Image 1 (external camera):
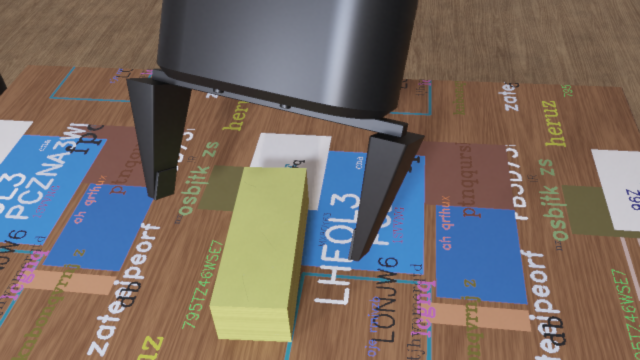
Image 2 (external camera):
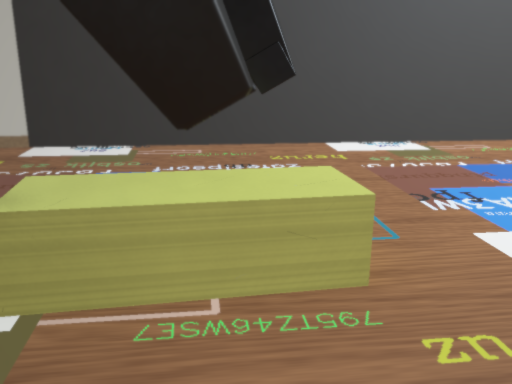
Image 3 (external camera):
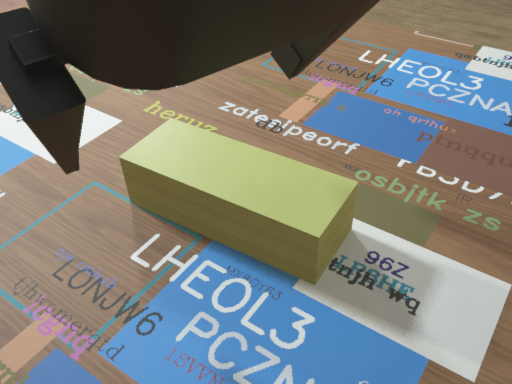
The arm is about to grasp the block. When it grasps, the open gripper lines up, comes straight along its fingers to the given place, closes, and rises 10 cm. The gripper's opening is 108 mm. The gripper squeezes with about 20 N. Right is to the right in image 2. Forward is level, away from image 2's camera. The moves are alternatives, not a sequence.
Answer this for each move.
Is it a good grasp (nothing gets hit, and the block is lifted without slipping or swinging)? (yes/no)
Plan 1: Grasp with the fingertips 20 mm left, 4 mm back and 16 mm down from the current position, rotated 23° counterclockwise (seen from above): no
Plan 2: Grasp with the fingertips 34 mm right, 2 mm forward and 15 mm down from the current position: no
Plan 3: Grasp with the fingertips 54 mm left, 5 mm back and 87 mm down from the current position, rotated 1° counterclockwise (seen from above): no
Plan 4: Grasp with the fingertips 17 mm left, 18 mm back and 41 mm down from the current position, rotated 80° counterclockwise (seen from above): no
